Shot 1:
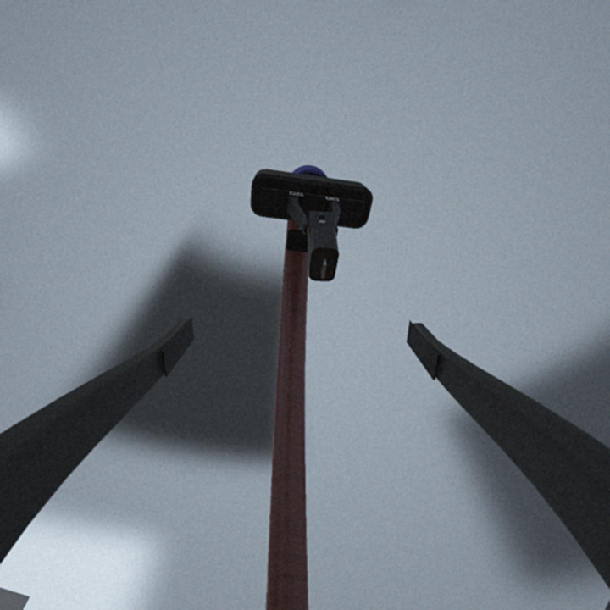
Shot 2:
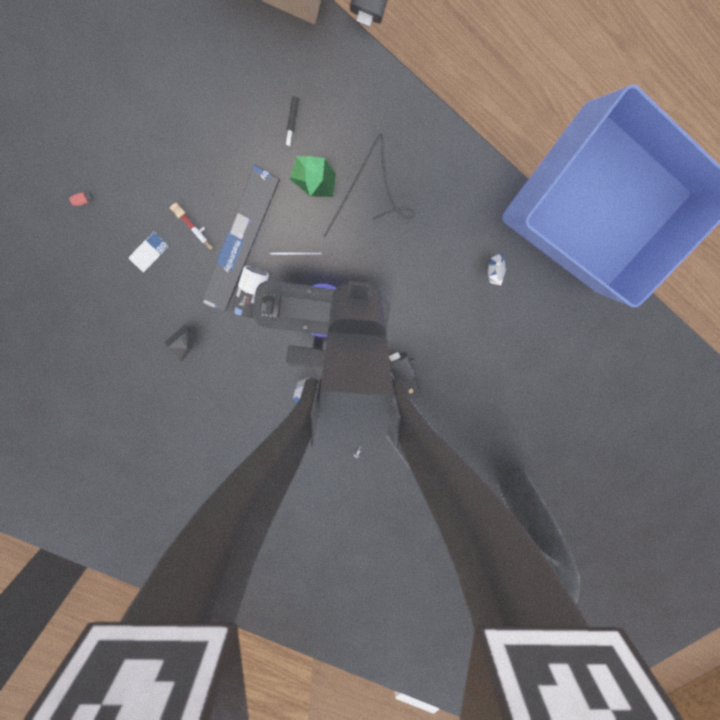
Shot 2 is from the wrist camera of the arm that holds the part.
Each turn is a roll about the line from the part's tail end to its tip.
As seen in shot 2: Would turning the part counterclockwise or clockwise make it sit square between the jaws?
counterclockwise
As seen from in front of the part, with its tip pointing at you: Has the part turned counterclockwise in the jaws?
yes
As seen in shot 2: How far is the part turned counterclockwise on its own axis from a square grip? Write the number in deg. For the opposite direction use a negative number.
-4.1
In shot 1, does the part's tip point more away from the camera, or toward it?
toward
